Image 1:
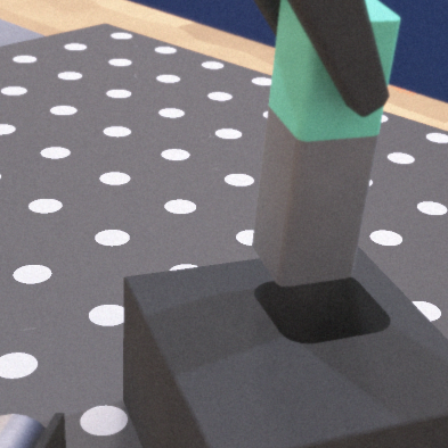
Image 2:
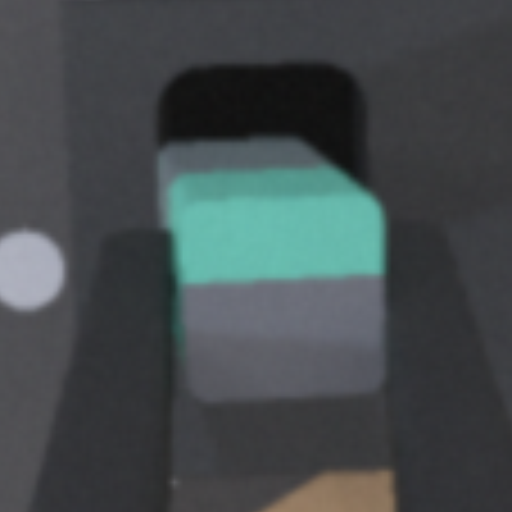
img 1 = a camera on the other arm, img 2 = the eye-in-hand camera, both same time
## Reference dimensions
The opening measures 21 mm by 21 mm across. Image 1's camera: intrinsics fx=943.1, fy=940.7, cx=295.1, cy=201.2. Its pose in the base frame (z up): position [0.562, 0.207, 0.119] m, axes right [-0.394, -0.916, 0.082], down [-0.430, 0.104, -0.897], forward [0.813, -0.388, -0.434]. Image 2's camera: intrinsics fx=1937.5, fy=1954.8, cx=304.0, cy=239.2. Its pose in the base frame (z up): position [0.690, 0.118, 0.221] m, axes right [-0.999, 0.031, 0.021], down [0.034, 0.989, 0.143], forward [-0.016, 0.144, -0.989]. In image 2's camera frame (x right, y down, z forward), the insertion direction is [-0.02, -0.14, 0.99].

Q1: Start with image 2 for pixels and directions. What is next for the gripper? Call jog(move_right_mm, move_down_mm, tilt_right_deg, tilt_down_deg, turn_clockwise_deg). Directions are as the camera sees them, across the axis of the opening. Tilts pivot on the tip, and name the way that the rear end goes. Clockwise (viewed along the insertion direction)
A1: jog(2.7, -3.6, -5, 0, 0)

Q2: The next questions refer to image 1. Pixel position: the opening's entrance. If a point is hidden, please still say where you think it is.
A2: (321, 306)

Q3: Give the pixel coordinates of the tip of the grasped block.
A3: (301, 259)

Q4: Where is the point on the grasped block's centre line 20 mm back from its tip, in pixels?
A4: (316, 160)

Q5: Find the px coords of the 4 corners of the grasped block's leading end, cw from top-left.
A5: (249, 241), (322, 232), (355, 277), (279, 288)

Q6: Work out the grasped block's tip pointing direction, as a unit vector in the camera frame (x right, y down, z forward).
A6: [-0.12, 0.86, 0.50]

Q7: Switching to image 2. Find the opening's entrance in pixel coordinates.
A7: (263, 169)

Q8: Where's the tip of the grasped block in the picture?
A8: (235, 217)

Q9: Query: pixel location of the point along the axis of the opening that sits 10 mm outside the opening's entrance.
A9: (263, 181)

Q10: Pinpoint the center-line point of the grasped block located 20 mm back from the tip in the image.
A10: (253, 246)

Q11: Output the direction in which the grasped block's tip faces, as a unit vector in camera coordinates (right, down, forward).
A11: [-0.11, -0.13, 0.98]

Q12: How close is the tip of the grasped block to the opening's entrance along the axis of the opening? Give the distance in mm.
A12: 8.7 mm

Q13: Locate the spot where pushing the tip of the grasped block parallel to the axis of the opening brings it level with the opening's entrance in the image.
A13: (237, 205)

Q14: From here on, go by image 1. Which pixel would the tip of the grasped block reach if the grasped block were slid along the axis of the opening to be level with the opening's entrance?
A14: (297, 300)

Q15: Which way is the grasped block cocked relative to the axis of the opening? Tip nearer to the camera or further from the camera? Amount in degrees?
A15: further, 4.4 degrees

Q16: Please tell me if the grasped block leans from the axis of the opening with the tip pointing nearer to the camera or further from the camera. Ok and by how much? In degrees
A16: further, 4.4 degrees
